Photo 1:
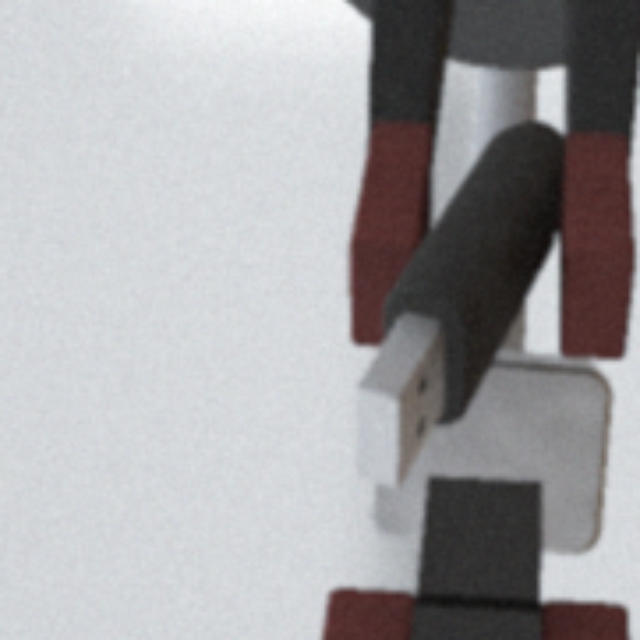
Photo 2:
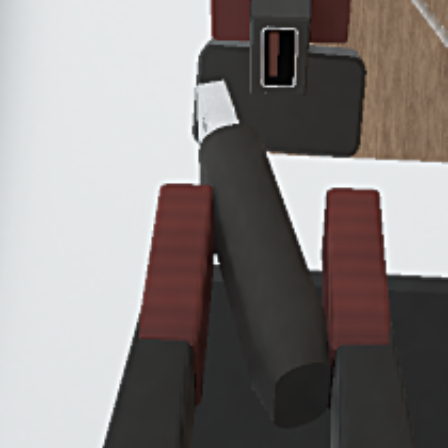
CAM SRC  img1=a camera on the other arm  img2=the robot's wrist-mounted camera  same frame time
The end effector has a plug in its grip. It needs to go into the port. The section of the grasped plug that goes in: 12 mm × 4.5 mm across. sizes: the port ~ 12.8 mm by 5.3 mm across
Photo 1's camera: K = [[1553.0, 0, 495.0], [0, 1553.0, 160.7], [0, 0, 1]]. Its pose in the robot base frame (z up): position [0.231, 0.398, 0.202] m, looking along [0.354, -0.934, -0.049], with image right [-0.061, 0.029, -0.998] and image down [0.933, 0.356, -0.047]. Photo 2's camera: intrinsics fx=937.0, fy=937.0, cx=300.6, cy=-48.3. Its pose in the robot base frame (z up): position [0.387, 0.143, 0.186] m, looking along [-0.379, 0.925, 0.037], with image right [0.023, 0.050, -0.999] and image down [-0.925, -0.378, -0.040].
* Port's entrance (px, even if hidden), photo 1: (482, 545)
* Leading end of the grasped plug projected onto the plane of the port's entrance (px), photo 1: (364, 534)
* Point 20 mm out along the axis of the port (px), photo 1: (491, 390)
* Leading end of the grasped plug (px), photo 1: (377, 439)
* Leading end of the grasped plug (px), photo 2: (211, 109)
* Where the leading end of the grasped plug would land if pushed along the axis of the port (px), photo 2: (216, 58)
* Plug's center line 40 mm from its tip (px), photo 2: (281, 331)
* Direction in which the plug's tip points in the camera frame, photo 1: [-0.33, 0.52, -0.79]
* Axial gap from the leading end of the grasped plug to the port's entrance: 11.8 mm
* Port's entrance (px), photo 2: (279, 58)
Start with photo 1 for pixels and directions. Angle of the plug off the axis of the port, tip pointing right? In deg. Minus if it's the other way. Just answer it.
-17
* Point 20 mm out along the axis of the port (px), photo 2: (276, 147)
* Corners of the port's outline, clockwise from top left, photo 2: (263, 28), (296, 29), (293, 86), (262, 85)
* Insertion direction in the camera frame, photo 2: [0.00, -0.58, 0.81]
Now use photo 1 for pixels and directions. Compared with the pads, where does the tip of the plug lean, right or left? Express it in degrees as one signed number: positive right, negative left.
-17
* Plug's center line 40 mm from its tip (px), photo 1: (514, 208)
